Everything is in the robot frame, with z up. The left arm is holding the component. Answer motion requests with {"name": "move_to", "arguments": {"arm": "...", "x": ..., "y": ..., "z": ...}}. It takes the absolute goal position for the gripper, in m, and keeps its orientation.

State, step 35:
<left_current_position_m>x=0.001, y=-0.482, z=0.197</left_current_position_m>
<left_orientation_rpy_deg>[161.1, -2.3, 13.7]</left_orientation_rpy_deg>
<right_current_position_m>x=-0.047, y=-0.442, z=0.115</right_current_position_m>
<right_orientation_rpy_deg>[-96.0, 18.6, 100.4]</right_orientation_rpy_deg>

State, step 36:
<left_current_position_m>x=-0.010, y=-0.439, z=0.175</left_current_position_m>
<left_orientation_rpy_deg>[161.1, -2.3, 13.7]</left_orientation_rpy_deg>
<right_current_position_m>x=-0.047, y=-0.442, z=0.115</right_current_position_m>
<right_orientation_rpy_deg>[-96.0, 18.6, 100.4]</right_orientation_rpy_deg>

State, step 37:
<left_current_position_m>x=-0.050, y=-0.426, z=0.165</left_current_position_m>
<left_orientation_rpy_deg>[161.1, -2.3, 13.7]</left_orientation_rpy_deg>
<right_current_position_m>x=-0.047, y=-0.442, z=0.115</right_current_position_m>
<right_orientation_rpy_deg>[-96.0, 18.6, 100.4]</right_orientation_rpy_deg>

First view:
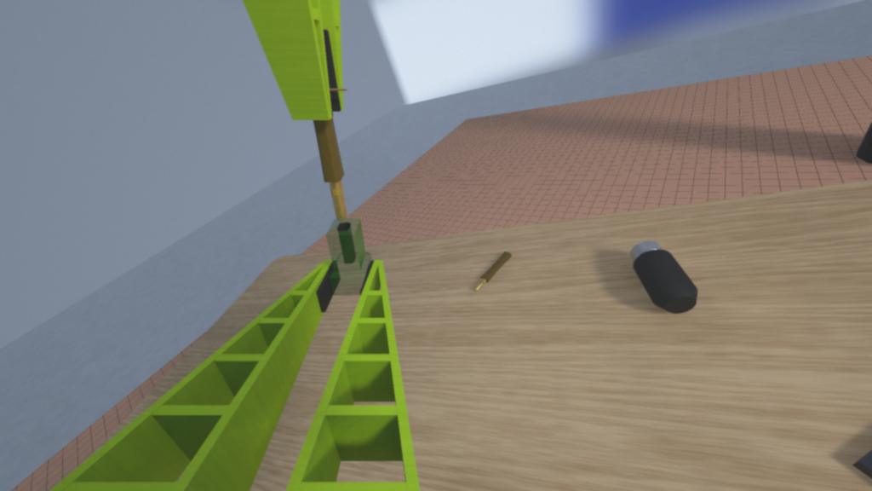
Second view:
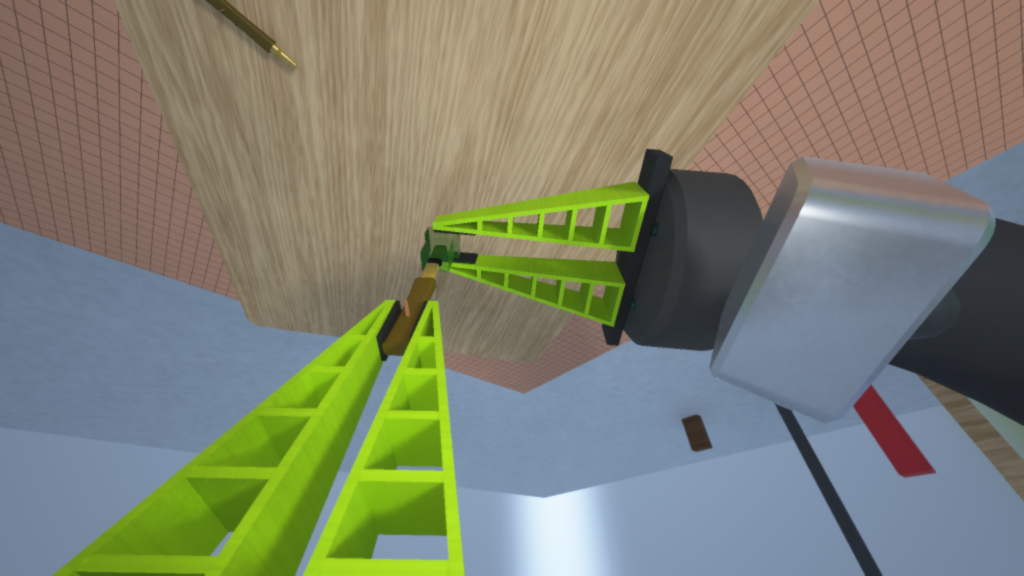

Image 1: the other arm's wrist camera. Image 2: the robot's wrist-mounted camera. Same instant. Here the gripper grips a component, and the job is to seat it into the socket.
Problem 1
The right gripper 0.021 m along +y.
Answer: {"name": "move_to", "arguments": {"arm": "right", "x": -0.047, "y": -0.421, "z": 0.115}}
